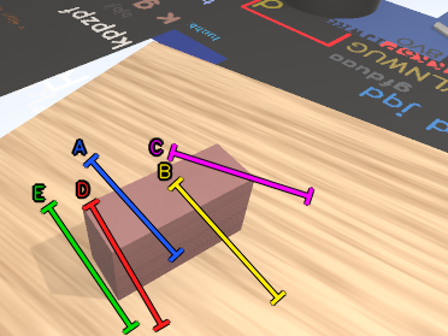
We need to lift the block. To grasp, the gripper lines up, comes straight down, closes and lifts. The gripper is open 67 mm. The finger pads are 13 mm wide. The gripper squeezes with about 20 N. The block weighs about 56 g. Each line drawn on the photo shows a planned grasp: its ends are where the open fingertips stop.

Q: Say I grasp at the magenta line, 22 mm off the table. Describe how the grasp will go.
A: It slips out as the fingers close.
